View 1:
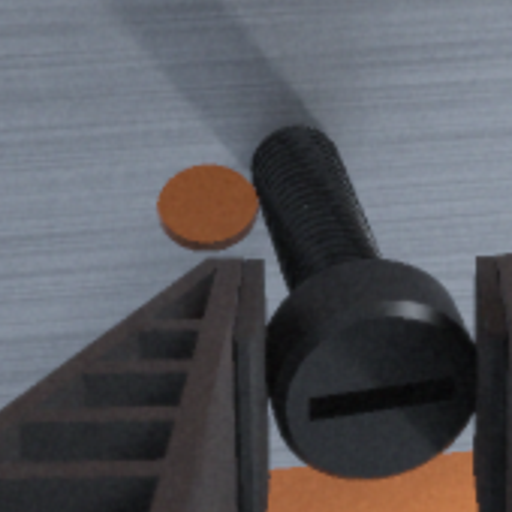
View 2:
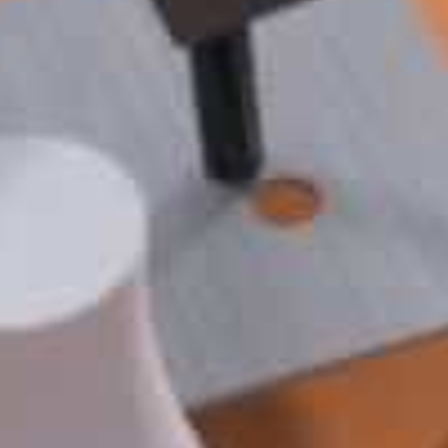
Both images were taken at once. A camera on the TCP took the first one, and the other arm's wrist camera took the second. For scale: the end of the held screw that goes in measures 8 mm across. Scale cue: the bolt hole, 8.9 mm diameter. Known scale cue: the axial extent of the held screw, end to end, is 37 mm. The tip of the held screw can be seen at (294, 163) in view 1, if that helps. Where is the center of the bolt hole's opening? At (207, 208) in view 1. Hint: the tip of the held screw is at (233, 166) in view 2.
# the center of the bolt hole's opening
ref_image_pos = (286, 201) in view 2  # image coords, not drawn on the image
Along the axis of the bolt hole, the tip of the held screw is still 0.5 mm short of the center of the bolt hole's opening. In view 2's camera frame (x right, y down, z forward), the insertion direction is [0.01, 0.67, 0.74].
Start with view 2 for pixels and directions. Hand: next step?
Tilt the held screw's rear end 3° right and 6° to the near side, pivoting on its tip. Move the held screw 6.3 mm right and 6.0 mm to the near side. Then guide it straight in.
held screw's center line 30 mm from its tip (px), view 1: (361, 345)
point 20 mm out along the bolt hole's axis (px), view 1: (213, 333)
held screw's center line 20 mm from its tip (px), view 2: (218, 37)
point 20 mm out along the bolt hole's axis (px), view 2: (282, 82)
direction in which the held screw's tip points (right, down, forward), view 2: [0.07, 0.74, 0.67]
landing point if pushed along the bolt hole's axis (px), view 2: (233, 169)
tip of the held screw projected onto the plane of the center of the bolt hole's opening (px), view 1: (293, 161)

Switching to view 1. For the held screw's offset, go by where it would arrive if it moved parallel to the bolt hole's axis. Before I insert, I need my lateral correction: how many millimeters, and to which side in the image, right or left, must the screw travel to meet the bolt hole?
7.8 mm, left

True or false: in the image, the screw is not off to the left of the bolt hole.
True
